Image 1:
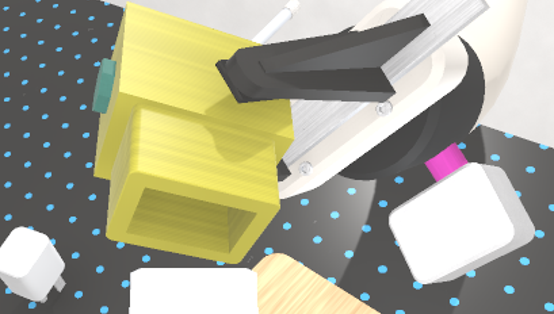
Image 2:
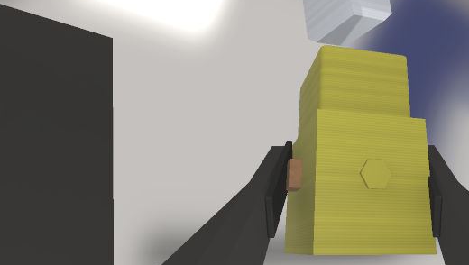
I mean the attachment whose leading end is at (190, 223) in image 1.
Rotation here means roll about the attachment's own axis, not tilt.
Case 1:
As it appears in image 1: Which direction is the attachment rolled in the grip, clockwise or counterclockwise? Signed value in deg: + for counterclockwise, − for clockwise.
17.3
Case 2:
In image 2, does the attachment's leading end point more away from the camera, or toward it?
Away
